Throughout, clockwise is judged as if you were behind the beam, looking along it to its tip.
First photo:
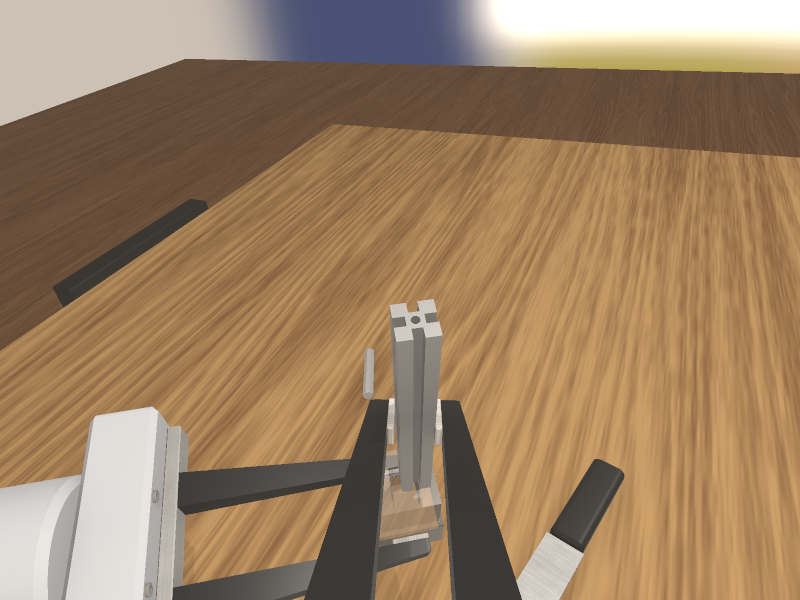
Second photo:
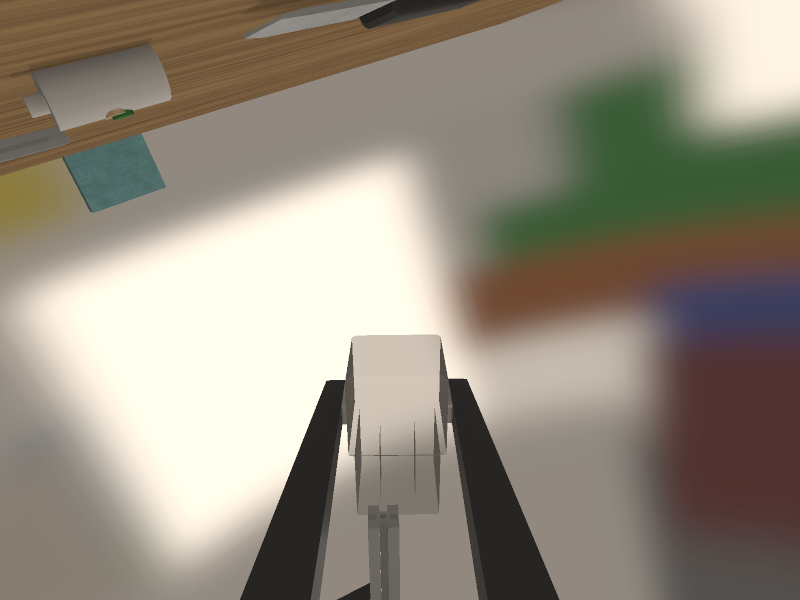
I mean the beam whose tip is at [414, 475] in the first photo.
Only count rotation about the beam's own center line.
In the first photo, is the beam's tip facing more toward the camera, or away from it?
Away
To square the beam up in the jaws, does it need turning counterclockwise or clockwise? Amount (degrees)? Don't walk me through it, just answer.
Clockwise, 10°
